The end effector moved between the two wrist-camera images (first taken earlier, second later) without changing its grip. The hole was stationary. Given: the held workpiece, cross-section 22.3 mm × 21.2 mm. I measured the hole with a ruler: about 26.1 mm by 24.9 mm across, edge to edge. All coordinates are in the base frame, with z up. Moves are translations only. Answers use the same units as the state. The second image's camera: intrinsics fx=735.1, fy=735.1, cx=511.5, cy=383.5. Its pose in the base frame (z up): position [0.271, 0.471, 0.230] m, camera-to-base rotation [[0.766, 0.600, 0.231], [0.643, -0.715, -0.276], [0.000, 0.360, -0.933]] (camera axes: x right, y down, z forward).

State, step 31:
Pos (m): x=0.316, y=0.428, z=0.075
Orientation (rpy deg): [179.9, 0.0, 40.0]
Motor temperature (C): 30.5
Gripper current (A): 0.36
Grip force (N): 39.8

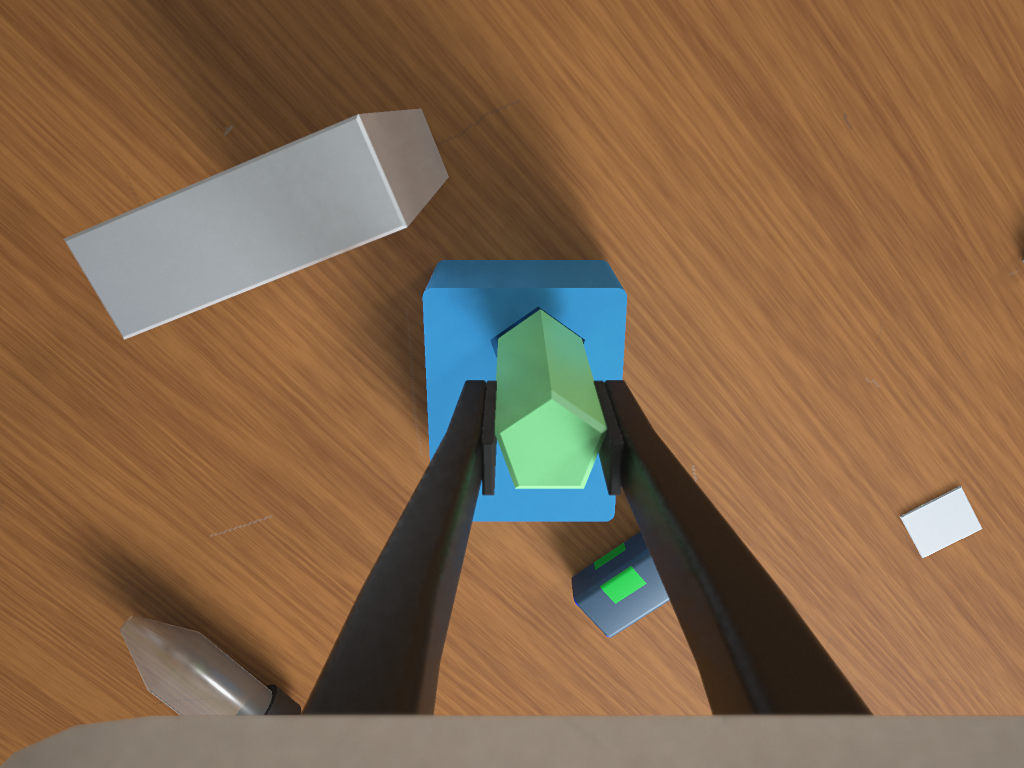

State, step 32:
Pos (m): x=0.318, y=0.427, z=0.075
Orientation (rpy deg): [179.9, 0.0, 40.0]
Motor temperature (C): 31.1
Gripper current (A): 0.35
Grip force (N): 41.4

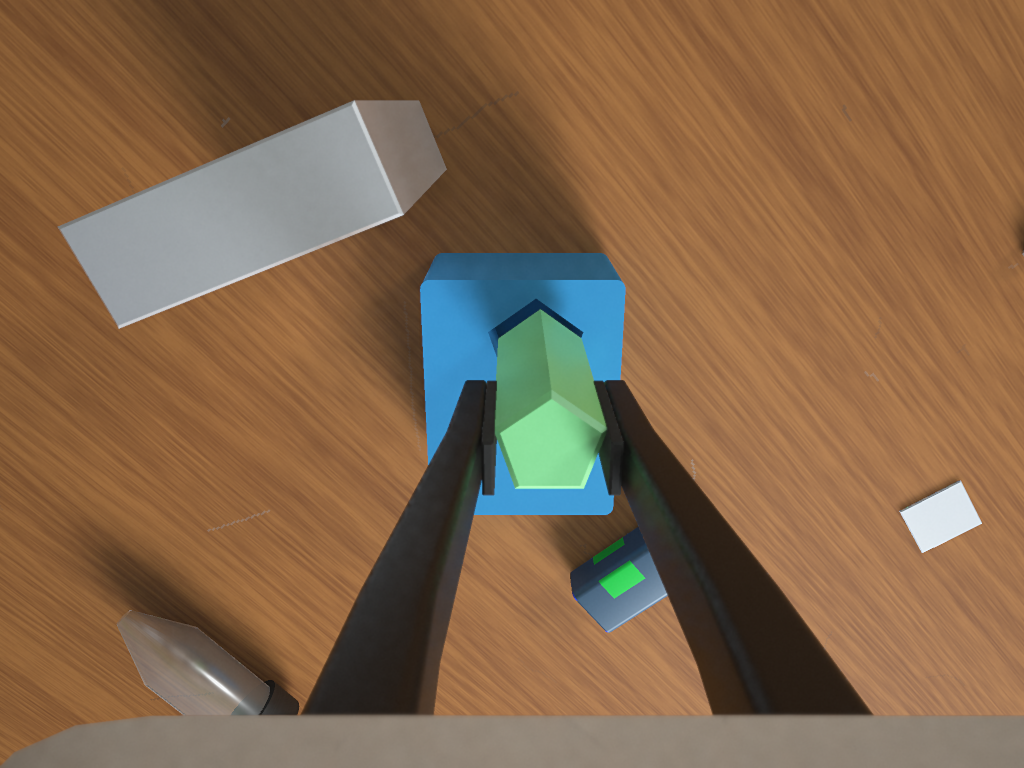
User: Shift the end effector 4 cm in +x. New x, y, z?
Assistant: x=0.358, y=0.427, z=0.075
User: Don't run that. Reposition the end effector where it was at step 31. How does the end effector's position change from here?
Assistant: x=-0.002, y=0.001, z=0.000
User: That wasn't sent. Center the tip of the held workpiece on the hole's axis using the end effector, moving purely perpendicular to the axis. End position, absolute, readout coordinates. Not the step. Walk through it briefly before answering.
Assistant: Now at x=0.318, y=0.427, z=0.075
Move by x=0.000, y=-0.001, z=0.000
x: 0.318 + 0.000 = 0.318
y: 0.427 - 0.001 = 0.426
z: 0.075 + 0.000 = 0.075
Answer: x=0.318, y=0.426, z=0.075
